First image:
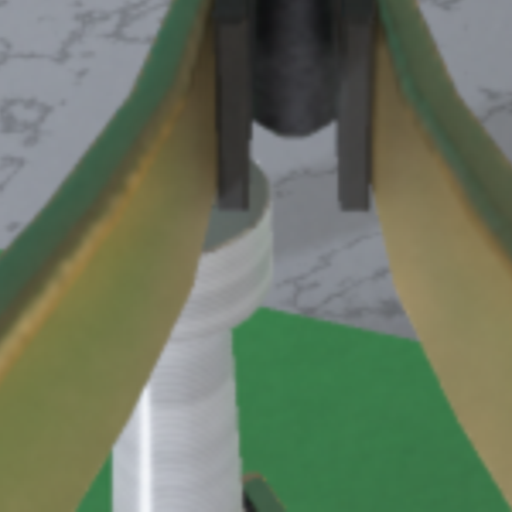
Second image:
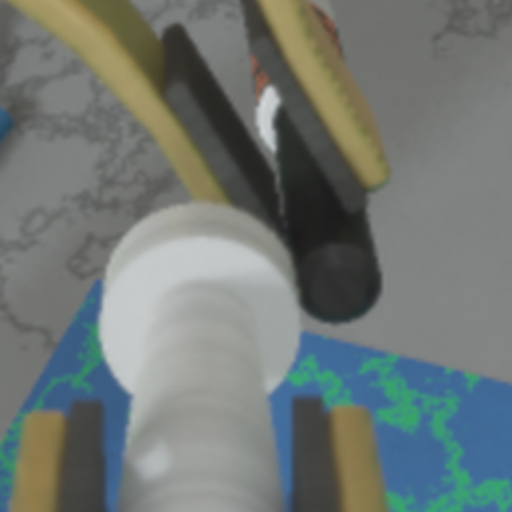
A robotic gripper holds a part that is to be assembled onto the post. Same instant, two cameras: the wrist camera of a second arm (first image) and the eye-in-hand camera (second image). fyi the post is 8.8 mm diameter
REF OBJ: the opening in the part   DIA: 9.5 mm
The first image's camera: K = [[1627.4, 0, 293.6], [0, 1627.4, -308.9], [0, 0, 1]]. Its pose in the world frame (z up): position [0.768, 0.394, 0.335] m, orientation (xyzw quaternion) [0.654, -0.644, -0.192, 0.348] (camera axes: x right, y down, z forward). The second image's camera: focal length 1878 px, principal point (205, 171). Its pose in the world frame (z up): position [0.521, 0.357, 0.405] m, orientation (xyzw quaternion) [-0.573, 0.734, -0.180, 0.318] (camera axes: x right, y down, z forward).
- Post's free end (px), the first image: (294, 121)
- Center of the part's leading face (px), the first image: (167, 192)
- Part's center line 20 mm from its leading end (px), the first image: (174, 378)
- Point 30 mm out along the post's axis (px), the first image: (293, 382)
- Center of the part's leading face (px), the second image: (200, 290)
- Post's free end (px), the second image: (339, 291)
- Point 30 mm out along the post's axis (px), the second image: (367, 448)
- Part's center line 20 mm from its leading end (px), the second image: (200, 385)
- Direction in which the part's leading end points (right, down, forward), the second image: [0.00, -0.35, 0.94]
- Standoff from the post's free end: 2.1 mm
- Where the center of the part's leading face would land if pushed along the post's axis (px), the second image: (200, 281)
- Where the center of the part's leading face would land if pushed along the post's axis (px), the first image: (167, 172)
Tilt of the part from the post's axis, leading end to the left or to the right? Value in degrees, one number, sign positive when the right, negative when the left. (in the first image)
-0.3
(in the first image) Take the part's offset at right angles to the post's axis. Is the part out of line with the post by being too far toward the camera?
Yes
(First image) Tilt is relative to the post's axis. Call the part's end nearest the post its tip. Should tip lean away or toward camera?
toward
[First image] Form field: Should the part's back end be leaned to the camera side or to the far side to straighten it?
The back end should be leaned 1.7° to the far side.
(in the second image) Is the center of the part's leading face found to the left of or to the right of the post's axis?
Left
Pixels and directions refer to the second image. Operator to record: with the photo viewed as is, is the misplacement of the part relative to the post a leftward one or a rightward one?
Leftward
